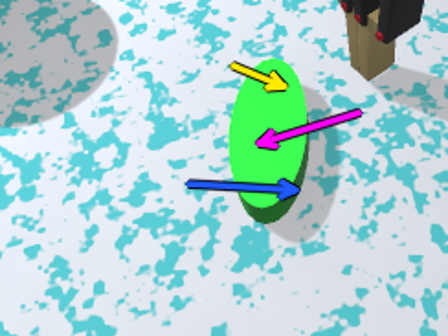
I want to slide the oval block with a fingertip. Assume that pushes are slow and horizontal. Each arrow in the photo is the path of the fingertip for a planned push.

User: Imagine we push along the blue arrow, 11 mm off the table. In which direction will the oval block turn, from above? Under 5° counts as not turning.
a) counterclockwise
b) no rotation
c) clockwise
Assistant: a
